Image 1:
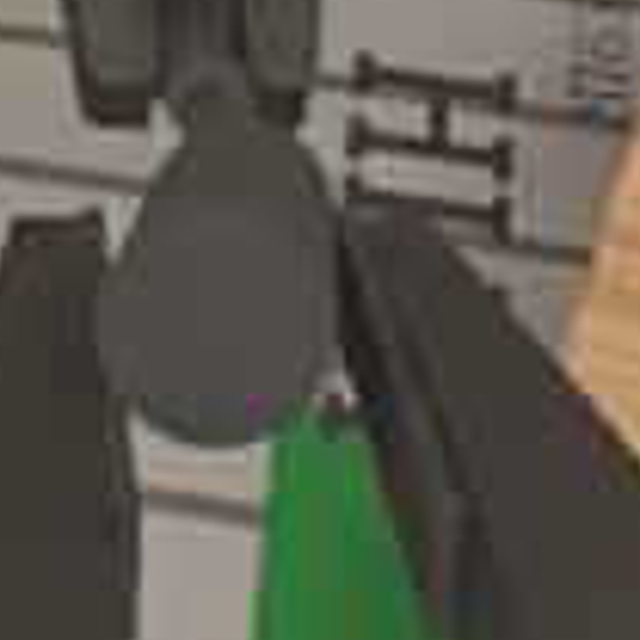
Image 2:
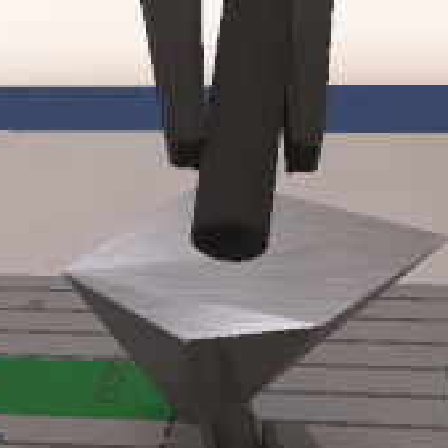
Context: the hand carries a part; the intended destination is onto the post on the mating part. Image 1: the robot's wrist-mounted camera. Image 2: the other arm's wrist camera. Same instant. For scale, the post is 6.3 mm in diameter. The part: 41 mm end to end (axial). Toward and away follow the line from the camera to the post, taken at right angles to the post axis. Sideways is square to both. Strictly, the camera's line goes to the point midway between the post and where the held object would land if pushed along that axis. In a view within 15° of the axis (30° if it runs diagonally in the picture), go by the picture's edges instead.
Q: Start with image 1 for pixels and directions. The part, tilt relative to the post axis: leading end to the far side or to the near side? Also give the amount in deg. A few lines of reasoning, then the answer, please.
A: If it were straight, the part would be seen about 21° from end-on
It's seen about 7° from end-on
Its tail end leans 21 - 7 = 14° to the near side, so its leading end points to the far side
Final answer: 14° to the far side
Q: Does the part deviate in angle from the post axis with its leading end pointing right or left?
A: Right
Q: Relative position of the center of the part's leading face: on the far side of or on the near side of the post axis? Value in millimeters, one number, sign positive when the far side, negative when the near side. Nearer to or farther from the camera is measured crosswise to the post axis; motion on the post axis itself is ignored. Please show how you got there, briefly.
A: Image 1: leading end at [241, 211], post at [234, 152]
Image 2: leading end at [229, 242], post at [224, 347]
Let g be the gap along the axis, d the offset away from image 1's camera, and s the offset to the right in image 1
s ≈ -1.1 mm
In image 1 it looks 3.1 mm out along the axis: 0.34 g + 0.94 d + 0.01 s = 3.1
In image 2 it looks 13.6 mm out along the axis: 0.79 g - 0.5 d + 0.34 s = 13.6
Solving: g = 16.1 mm, d = -2.5 mm
Final answer: -2.5
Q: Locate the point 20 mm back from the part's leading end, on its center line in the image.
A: [230, 261]
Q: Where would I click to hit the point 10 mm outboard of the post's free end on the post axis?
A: [259, 205]
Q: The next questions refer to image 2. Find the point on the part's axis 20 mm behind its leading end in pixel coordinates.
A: [244, 120]
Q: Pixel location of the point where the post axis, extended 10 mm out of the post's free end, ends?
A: [217, 286]
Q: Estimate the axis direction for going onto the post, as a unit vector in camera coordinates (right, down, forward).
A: [0.05, 0.78, -0.63]
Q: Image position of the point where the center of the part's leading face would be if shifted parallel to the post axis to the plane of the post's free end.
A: [241, 338]
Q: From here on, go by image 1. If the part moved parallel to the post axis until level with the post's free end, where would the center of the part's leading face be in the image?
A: [202, 126]
